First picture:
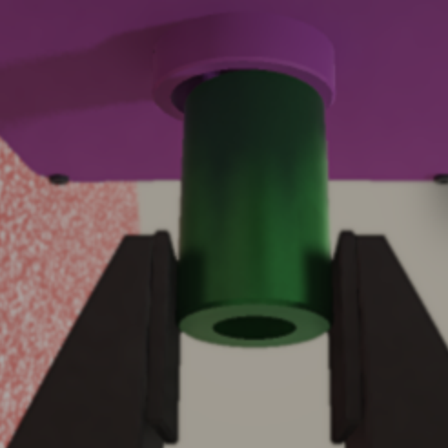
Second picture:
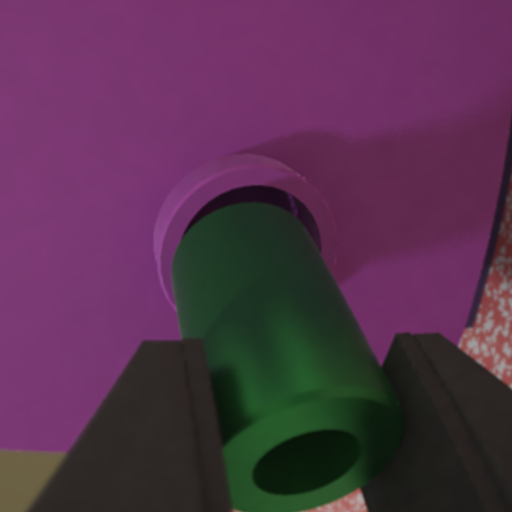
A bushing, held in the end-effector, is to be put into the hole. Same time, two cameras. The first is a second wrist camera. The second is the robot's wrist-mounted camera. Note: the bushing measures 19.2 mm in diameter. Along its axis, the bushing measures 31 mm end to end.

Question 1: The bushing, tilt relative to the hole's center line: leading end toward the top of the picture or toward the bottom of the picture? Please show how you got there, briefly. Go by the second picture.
Leading end at (243, 268)
30 mm back along its center line: (305, 458)
If it were straight, that would be at (321, 412)
The difference has a component of 52.2 px toward the bottom of the picture
At about 9.07 px/mm, that's 52.2 / 9.07 = 5.8 mm
Its tail end leans asin(5.8 / 30) = 11° that way, so its leading end points toward the top of the picture
Answer: Up

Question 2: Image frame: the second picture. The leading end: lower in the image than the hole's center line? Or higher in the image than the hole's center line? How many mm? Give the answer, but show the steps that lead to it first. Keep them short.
Leading end at (243, 268), hole at (251, 258)
Gap along the axis ≈ 2.0 mm
Pushed straight in, it lands at (240, 262)
Its miss has a component of 3.8 px toward the bottom of the picture
Scale that way ≈ 6.98 px/mm
Offset = 3.8 / 6.98 = 0.5 mm
Answer: Lower, 0.5 mm

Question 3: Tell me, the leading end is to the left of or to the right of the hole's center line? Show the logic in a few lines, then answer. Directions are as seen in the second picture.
Leading end at (243, 268), hole at (251, 258)
Gap along the axis ≈ 2.0 mm
Pushed straight in, it lands at (240, 262)
Its miss has a component of 10.7 px to the left
Scale that way ≈ 7.17 px/mm
Offset = 10.7 / 7.17 = 1.5 mm
Answer: Left
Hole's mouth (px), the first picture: (243, 99)
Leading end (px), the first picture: (254, 111)
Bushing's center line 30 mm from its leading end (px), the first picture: (254, 322)
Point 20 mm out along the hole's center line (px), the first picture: (243, 240)
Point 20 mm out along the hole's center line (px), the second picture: (297, 334)
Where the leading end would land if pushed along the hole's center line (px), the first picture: (254, 97)
